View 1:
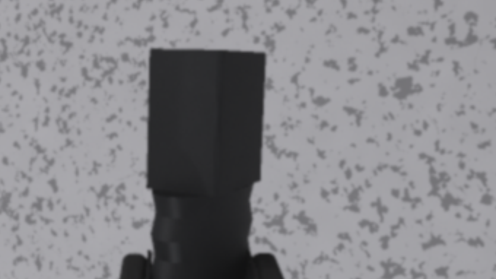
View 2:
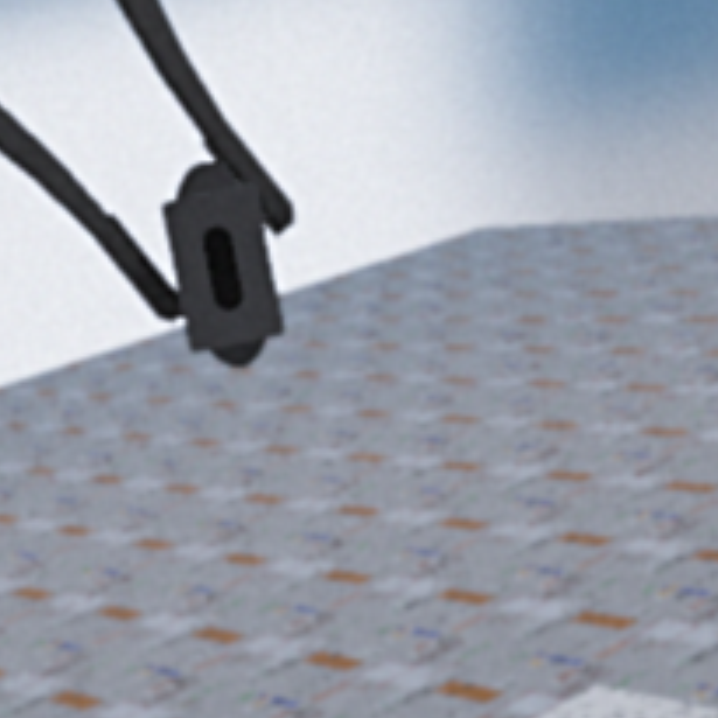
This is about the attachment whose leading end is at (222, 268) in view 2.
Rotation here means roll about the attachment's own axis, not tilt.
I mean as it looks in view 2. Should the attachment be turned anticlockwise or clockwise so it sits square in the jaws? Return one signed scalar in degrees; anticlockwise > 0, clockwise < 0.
27

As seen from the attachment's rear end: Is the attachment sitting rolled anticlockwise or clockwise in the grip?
Anticlockwise

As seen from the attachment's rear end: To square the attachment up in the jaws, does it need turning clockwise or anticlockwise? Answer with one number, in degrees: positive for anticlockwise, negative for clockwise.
-27

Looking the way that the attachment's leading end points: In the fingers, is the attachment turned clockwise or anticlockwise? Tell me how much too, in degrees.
Anticlockwise, 27 degrees
